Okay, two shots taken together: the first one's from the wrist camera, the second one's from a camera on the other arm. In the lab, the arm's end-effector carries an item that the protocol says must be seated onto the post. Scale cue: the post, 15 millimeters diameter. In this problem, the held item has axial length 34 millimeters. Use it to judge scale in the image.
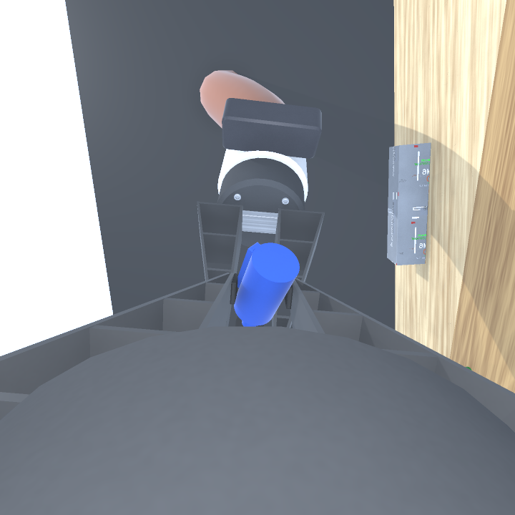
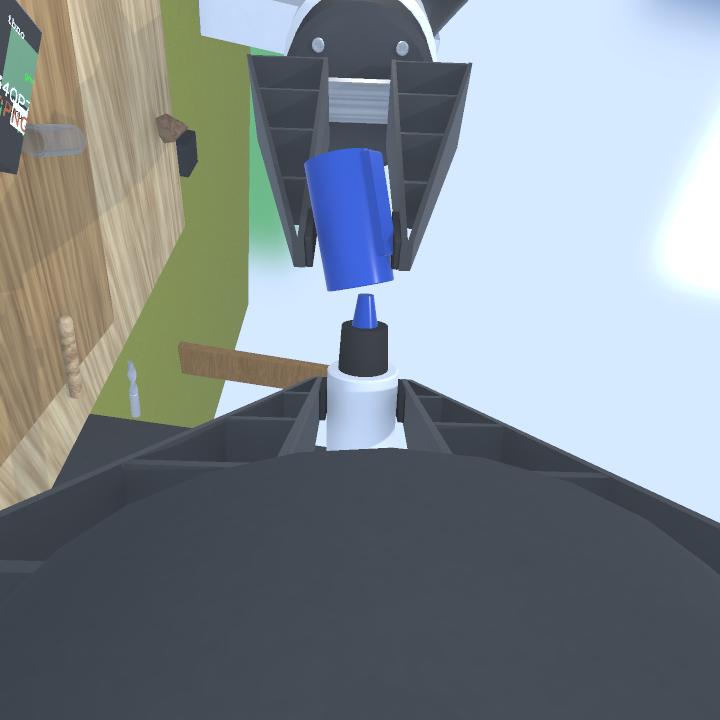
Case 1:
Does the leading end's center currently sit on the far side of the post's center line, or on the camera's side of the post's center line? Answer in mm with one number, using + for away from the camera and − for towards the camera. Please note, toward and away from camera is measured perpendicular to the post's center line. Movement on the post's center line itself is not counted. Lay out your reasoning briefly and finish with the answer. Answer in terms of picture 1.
Picture 1: leading end at [254, 307], post at [250, 310]
Picture 2: leading end at [360, 285], post at [366, 295]
Let g be the gap along the axis, d the offset away from picture 1's camera, and s the offset to the right in picture 1
s ≈ 1.6 mm
In picture 1 it looks 1.6 mm out along the axis: 0.65 g + 0.76 d - 0.01 s = 1.6
In picture 2 it looks 2.5 mm out along the axis: 0.98 g - 0.2 d - 0.01 s = 2.5
Solving: g = 2.6 mm, d = -0.1 mm
=> -0.1
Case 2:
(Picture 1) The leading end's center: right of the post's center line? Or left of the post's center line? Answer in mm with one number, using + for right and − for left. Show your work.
Leading end at [254, 307], post at [250, 310]
Gap along the axis ≈ 2.5 mm
Pushed straight on, it lands at [253, 310]
Its miss has a component of 3.4 px right
Scale that way ≈ 2.14 px/mm
Offset = 3.4 / 2.14 = 1.6 mm
=> 1.6
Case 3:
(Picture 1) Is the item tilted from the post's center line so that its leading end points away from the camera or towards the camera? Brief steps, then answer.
Leading end at [254, 307]
30 mm back along its center line: [272, 268]
If it were straight, that would be at [258, 257]
The difference has a component of 7.9 px towards the camera
At about 1.65 px/mm, that's 7.9 / 1.65 = 4.8 mm
Its back end leans asin(4.8 / 30) = 9° that way, so its leading end points away from the camera
=> away
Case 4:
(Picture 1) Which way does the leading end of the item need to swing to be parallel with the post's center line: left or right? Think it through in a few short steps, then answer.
Leading end at [254, 307]
30 mm back along its center line: [272, 268]
If it were straight, that would be at [258, 257]
The difference has a component of 15.1 px right
At about 2.5 px/mm, that's 15.1 / 2.5 = 6.0 mm
Its back end leans asin(6.0 / 30) = 12° that way, so its leading end points left
=> right
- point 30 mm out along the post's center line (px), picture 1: [253, 262]
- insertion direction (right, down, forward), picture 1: [-0.06, 0.76, 0.65]
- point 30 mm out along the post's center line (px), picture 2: [370, 182]
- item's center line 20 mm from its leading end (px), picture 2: [348, 213]
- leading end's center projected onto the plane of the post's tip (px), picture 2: [360, 294]
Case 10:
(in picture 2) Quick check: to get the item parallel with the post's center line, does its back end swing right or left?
right
